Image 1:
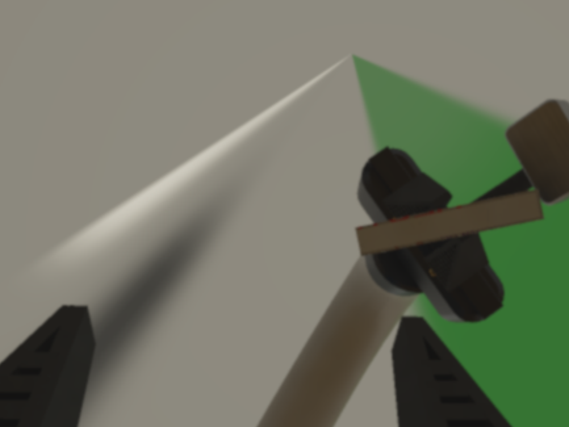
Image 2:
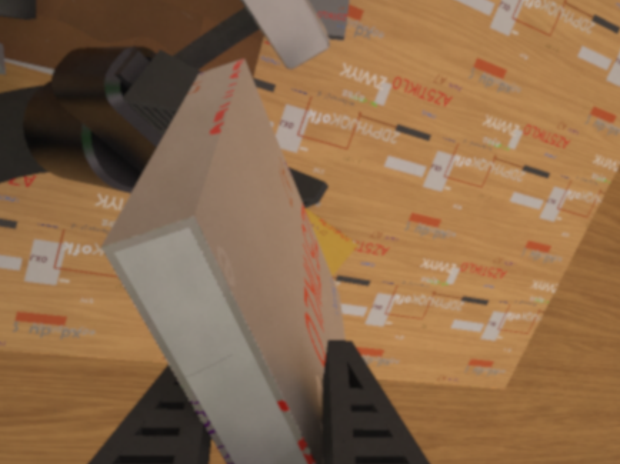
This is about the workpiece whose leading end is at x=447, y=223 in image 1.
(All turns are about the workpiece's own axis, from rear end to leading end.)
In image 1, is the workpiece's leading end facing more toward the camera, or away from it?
Toward
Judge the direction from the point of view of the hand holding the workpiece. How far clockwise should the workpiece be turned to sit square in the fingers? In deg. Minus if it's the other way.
+24
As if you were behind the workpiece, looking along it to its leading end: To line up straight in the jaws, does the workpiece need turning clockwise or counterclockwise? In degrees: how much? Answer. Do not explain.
24° clockwise
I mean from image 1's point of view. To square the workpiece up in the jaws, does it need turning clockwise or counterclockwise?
Counterclockwise
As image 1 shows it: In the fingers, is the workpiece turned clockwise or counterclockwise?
Clockwise
